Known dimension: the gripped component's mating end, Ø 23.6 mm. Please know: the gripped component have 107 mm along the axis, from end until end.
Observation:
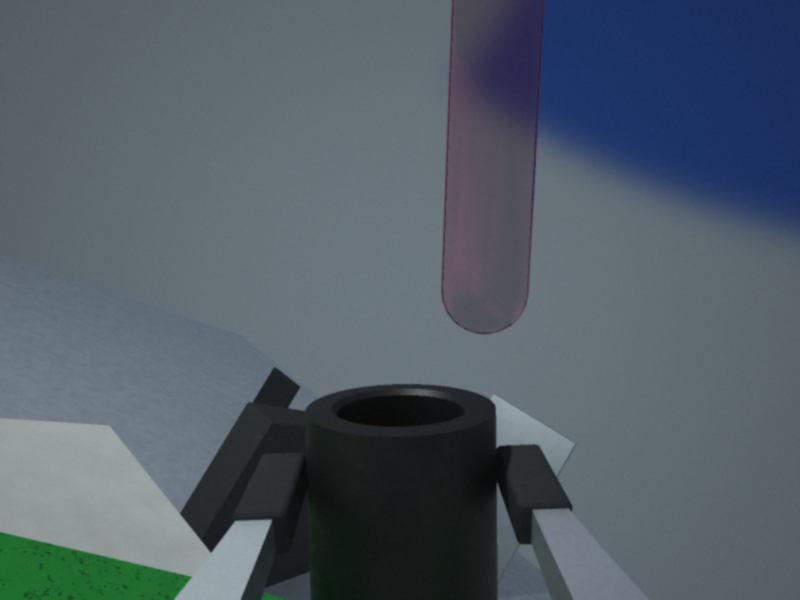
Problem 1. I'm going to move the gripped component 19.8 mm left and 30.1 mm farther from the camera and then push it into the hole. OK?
No. That move goes the wrong way. Tilt the gripped component's back end 3° left, pivoting on its leading end. Shift the gripped component 19.8 mm left and 30.1 mm closer to the camera. Then guide it straight in.

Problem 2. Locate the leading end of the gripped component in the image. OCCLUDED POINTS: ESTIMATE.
(482, 333)

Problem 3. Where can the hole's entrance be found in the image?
(400, 404)

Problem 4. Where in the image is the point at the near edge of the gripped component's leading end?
(482, 334)

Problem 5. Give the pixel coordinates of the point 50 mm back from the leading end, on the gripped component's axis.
(490, 146)

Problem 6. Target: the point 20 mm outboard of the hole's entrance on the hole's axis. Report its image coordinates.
(398, 311)

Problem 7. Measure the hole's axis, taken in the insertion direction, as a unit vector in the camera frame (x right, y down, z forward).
[0.02, 1.00, 0.05]

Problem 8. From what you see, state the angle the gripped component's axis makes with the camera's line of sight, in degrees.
82°

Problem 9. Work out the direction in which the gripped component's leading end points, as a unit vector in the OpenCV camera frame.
[-0.03, 1.00, 0.08]

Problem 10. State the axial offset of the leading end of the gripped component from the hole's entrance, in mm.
11.9 mm

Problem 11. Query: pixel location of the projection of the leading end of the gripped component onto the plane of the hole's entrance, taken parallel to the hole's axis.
(482, 375)

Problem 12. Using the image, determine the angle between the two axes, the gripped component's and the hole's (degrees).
3°
